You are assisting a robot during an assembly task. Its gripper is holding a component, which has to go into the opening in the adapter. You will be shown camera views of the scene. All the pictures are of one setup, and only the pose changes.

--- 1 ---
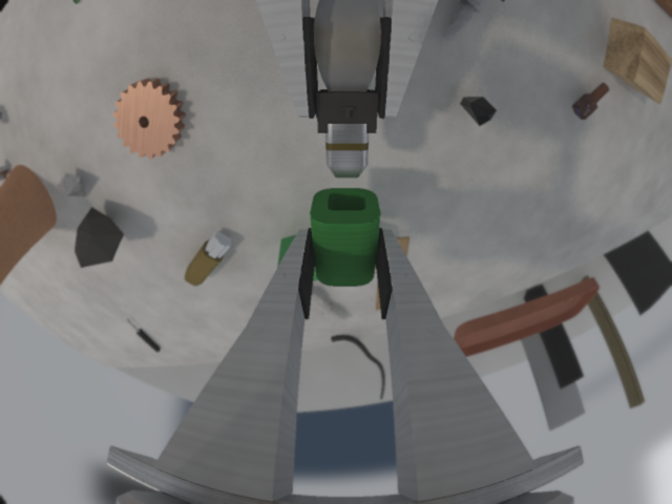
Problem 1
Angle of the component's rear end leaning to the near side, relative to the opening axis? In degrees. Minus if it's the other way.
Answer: 0
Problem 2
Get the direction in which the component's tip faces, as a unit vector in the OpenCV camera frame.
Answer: [0.00, 0.76, 0.65]

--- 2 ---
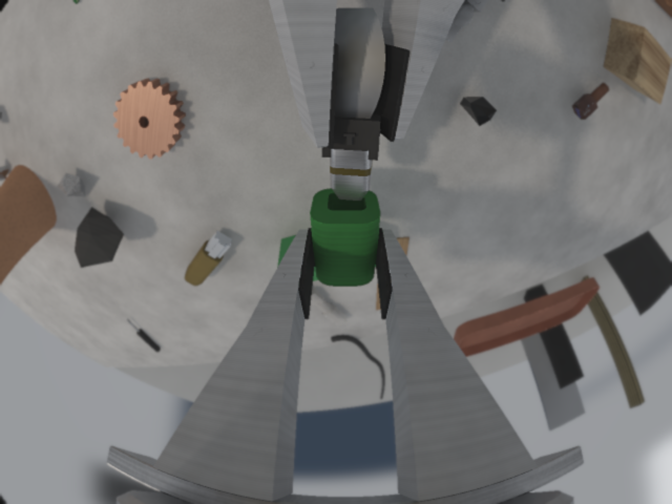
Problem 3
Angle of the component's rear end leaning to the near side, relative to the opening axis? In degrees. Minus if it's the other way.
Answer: 0
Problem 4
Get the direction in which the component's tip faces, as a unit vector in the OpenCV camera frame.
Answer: [-0.01, 0.76, 0.65]

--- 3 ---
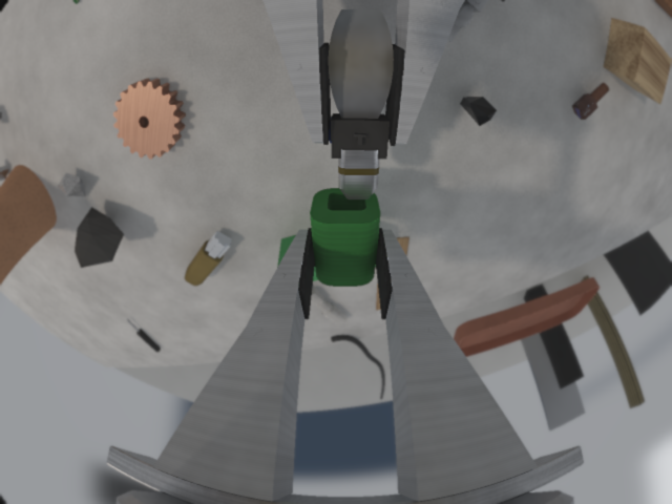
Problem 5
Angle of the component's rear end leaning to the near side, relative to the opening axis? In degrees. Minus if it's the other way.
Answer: 0
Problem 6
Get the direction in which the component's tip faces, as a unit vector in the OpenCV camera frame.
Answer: [0.00, 0.76, 0.65]

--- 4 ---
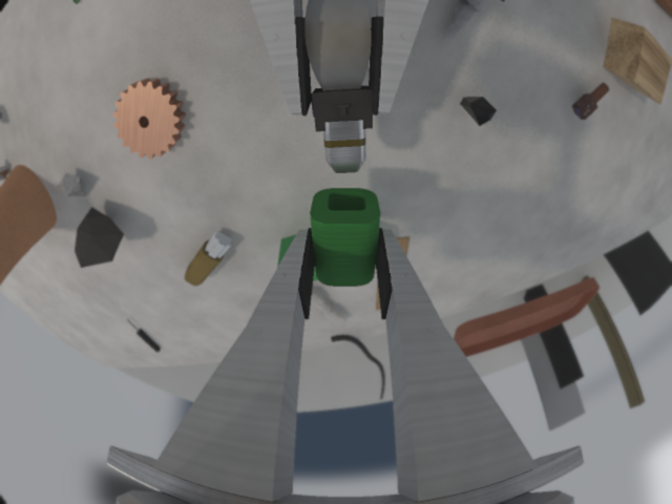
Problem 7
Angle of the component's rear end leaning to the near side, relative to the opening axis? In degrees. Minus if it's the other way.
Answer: 2
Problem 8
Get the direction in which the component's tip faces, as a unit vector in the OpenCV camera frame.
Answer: [0.05, 0.73, 0.68]

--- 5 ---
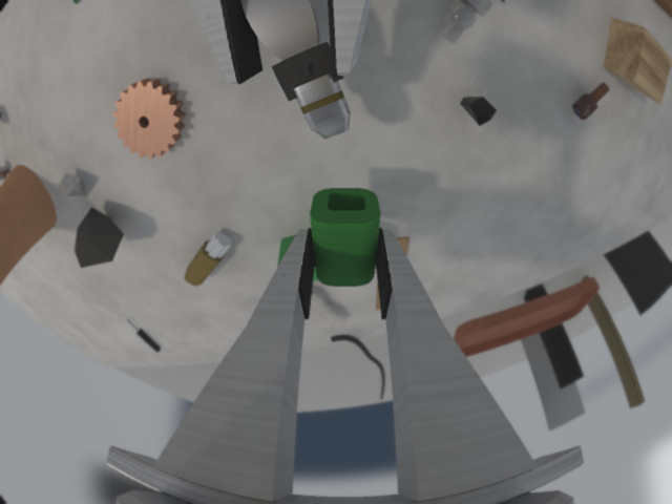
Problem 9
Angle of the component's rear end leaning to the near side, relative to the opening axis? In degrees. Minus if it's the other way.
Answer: -2
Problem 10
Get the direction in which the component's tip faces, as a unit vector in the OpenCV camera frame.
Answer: [0.37, 0.72, 0.59]

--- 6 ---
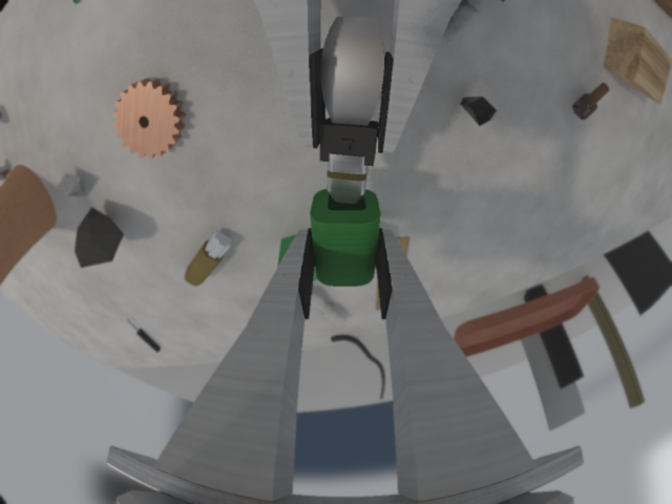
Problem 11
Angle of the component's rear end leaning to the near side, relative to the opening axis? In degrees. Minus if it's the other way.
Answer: 0
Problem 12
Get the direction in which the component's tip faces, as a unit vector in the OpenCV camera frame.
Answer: [-0.04, 0.76, 0.65]
